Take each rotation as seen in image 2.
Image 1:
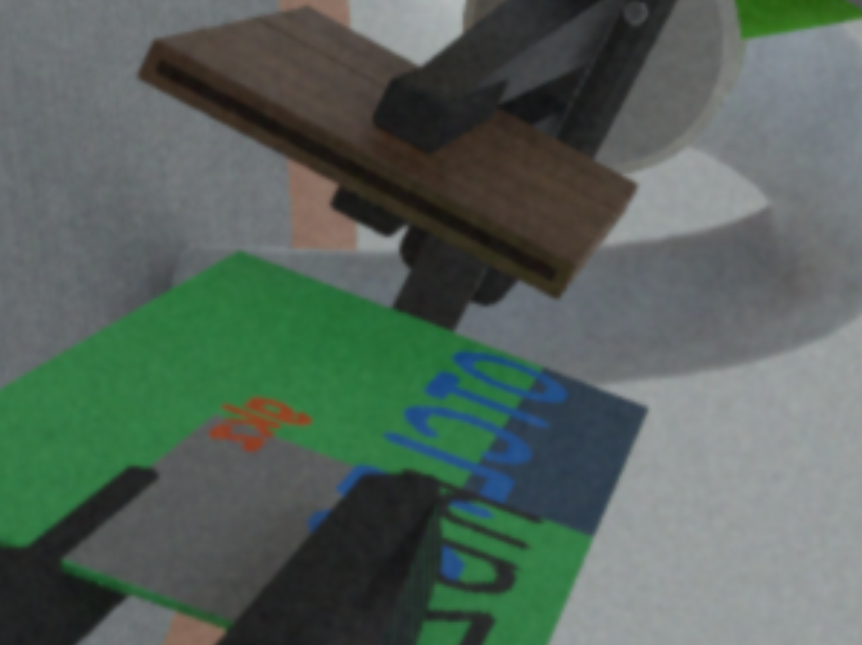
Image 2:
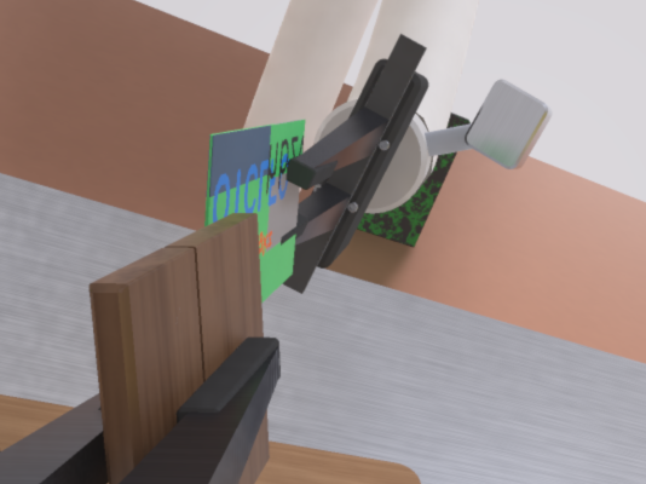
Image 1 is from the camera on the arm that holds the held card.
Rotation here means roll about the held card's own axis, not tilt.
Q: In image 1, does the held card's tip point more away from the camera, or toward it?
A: away

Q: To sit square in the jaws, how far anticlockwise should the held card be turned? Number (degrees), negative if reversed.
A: -20

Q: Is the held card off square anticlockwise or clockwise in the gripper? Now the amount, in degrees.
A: anticlockwise, 20 degrees
